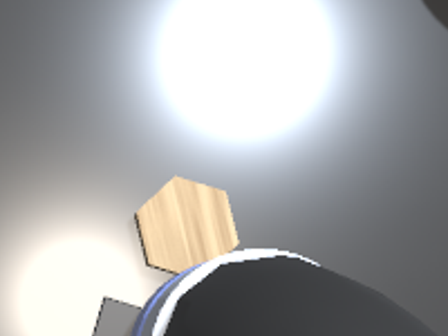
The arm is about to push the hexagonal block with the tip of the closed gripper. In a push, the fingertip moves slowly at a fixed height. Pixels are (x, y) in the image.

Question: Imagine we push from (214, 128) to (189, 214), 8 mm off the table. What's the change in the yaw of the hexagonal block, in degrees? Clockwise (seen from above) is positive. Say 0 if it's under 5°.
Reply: 0
